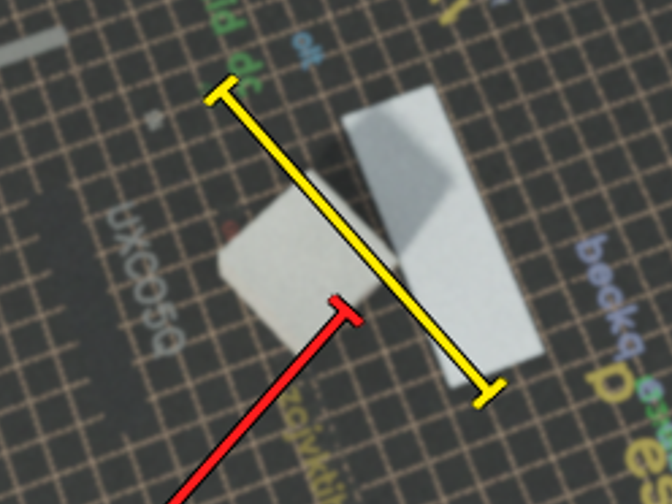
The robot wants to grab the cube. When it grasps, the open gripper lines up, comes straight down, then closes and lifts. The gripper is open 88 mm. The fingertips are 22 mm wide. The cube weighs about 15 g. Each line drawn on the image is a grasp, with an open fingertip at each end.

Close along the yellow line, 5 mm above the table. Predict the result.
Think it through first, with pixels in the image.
Open fingertips: (220, 90) and (489, 393)
Way in: clear.
The fingers overlap it by 21 mm from their tips.
Width at the pads: 24 mm
Once gripped, the pads press on it head-on.
Weight: about 15 g
Center of mass: (305, 267), 10 mm horizontally from the middle of where it's gripped
The pads can hold that.
Answer: It's held firmly, and lifts cleanly.
